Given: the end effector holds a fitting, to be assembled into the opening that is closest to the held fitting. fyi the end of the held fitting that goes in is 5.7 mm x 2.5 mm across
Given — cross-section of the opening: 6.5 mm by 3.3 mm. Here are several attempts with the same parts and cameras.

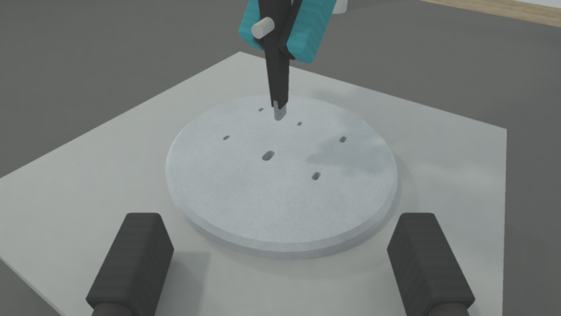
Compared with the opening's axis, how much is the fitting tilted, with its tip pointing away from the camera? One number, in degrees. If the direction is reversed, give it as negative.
3.3
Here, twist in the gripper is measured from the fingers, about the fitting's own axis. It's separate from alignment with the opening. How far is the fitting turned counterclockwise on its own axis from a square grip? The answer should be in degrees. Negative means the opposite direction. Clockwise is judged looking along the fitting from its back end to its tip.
0.2
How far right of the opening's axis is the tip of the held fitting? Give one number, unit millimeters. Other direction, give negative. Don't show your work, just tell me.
4
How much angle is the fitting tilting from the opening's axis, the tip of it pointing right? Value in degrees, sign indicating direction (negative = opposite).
4.5
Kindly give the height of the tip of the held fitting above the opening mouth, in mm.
20

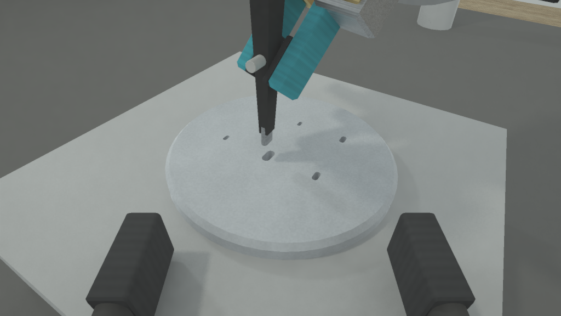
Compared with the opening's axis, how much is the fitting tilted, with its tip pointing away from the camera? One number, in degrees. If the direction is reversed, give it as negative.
-1.3
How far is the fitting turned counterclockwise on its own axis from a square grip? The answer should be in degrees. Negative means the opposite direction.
21.6
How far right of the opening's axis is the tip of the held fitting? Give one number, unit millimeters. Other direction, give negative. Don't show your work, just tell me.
-1
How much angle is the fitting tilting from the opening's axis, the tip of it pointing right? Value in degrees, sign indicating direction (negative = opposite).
0.5
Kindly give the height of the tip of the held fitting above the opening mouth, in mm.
8

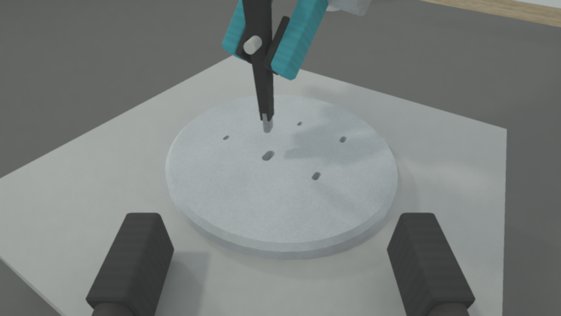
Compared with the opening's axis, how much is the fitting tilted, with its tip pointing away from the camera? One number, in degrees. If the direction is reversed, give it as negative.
-3.4
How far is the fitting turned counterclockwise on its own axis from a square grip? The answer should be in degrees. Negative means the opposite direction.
14.3
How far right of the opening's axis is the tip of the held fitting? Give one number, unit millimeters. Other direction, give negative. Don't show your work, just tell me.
0
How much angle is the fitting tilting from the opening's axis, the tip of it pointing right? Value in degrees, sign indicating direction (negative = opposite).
5.3
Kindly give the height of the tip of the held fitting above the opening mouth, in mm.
12

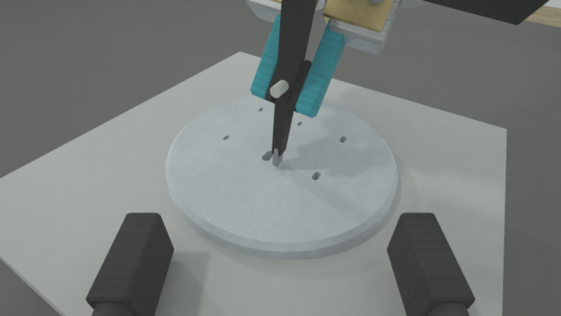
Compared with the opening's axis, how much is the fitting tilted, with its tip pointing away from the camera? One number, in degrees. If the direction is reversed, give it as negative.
-3.0
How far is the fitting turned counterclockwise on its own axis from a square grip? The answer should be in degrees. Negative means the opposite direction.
-0.4
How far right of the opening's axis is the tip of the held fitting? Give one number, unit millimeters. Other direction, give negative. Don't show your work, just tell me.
3
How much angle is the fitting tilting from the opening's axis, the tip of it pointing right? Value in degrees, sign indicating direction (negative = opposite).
-4.1
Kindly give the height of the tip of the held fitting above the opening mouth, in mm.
2

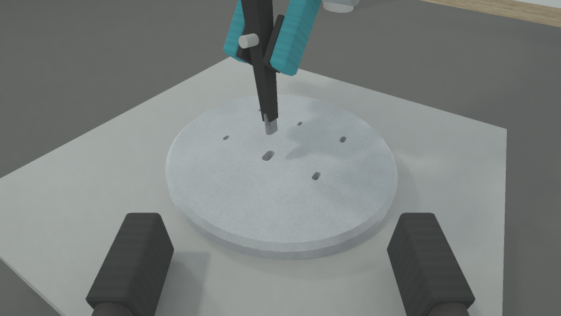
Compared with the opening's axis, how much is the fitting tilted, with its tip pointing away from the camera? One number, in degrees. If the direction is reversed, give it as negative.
-14.6
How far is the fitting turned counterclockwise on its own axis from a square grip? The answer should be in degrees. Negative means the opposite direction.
-0.8
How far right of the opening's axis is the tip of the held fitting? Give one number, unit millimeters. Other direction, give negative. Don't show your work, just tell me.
1
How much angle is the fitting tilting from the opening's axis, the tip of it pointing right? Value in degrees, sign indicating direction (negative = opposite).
7.6
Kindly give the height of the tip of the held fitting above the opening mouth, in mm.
12

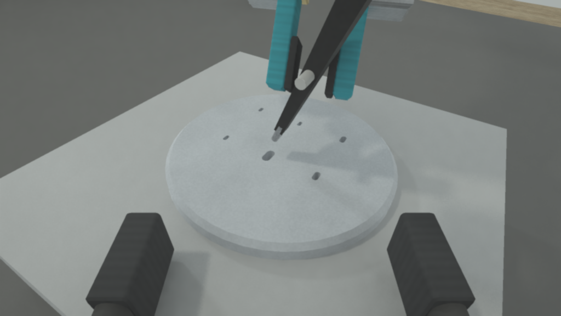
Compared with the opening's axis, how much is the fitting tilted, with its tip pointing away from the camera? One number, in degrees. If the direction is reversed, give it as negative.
12.9
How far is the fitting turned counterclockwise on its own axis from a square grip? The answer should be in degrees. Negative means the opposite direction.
-16.1
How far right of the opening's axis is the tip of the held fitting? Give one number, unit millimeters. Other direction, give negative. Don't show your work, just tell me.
3
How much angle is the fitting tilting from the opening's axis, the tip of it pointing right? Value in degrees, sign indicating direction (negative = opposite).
-18.2
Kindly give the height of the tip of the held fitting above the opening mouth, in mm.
9

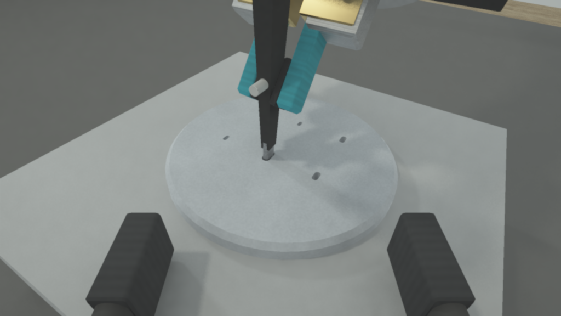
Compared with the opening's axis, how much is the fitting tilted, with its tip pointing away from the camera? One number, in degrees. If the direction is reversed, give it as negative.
0.0
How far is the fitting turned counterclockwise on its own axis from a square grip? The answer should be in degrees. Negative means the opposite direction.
0.0
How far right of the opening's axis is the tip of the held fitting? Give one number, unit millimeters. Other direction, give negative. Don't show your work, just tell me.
0
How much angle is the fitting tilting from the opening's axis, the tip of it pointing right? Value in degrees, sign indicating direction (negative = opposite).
0.0
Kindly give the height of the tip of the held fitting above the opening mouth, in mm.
0

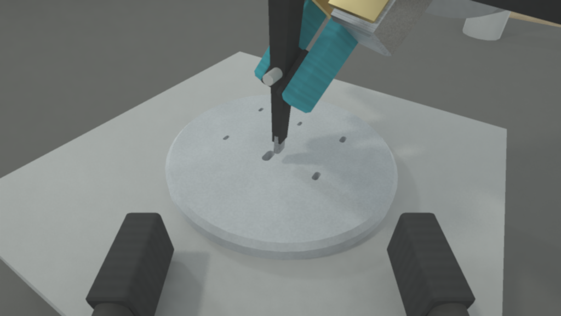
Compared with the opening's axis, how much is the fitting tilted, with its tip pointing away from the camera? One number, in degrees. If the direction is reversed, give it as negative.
0.0
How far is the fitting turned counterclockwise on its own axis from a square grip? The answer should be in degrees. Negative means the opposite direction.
28.6
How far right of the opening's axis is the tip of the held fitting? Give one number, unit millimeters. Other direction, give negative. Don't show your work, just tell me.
4
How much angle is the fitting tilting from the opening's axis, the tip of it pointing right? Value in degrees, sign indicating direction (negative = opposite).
0.0
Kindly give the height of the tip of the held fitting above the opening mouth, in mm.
5
